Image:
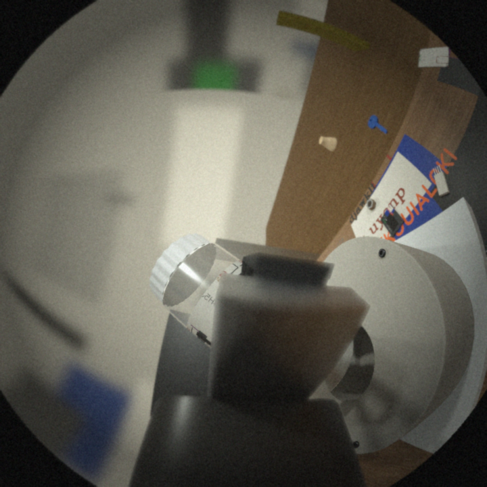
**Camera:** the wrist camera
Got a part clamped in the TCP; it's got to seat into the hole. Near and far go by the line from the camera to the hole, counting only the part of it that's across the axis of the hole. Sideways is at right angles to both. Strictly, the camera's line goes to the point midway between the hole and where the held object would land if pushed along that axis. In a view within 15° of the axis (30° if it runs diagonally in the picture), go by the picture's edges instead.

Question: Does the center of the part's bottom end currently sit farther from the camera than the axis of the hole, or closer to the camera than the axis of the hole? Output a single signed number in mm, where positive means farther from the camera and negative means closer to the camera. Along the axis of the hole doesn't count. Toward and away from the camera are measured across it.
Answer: 1
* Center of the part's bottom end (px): (324, 366)
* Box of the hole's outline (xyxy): [320, 321, 372, 402]
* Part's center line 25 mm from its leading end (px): (294, 349)
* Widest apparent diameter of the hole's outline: 81 px
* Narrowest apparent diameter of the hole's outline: 51 px
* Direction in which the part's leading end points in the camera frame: [0.81, 0.53, -0.25]
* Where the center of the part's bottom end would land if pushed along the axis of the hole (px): (341, 364)
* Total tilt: 29°
